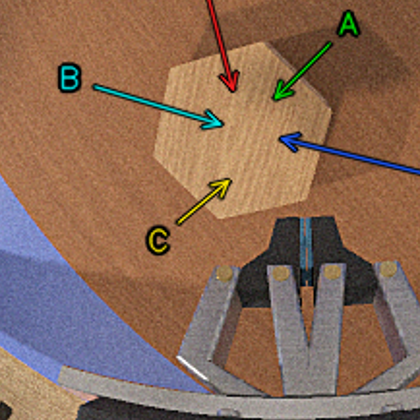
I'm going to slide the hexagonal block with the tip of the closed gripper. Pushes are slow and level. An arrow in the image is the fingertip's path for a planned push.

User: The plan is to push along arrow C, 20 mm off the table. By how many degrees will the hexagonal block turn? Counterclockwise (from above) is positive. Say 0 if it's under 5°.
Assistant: 17
